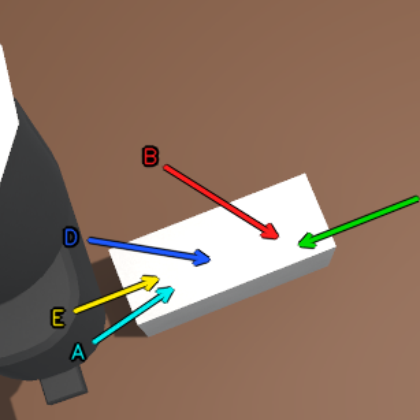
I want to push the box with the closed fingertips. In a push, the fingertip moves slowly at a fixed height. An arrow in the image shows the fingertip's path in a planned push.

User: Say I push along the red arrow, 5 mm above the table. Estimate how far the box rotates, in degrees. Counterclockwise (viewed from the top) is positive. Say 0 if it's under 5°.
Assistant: -26

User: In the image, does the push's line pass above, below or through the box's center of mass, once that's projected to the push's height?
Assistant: Above it
